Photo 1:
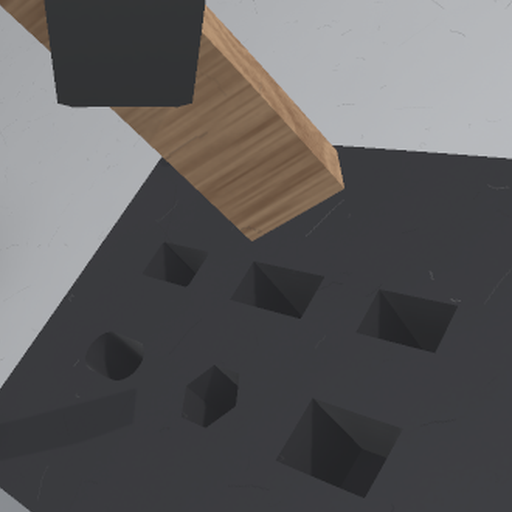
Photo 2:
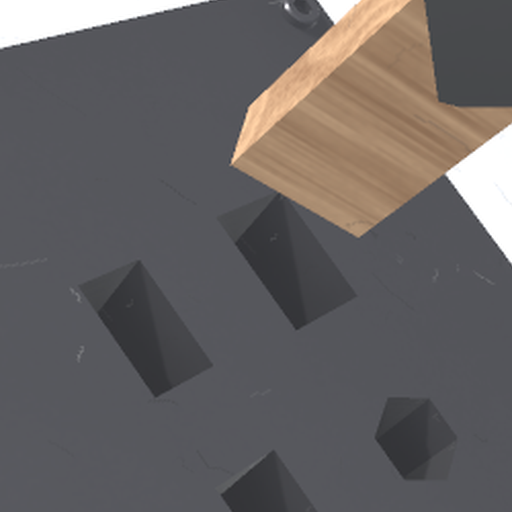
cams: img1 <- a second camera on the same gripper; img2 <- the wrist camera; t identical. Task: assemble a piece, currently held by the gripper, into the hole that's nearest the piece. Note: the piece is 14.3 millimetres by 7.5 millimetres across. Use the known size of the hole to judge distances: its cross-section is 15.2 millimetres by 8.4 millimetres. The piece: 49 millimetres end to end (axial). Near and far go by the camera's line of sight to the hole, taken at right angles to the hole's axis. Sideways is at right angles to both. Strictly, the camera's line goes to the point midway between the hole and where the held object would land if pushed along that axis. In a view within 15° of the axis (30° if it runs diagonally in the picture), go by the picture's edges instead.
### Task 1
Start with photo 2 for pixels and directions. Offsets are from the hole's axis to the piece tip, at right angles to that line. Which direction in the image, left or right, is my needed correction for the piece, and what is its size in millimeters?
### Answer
Left, 1.8 mm

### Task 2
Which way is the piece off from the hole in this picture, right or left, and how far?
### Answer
Right, 1.8 mm

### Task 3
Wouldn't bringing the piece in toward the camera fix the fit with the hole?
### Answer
Yes

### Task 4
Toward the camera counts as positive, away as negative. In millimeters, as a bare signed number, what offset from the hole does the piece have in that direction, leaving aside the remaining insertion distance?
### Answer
-1.3

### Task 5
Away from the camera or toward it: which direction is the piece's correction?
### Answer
Toward the camera.

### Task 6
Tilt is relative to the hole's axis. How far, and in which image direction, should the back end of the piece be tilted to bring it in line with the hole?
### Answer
6.0° to the left

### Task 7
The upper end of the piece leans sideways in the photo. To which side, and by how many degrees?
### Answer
Right, 6.0°

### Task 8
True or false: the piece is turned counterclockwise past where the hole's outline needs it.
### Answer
True
